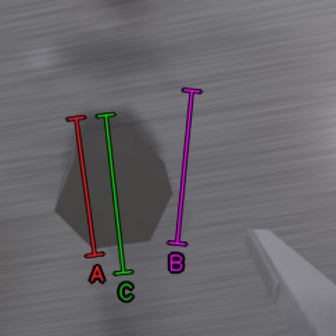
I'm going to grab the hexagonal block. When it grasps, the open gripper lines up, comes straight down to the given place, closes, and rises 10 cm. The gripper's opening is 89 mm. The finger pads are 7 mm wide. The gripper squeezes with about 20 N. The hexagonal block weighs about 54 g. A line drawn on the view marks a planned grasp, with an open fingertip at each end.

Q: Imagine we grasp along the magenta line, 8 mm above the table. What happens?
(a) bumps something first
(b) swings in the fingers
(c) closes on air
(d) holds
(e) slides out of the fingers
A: c
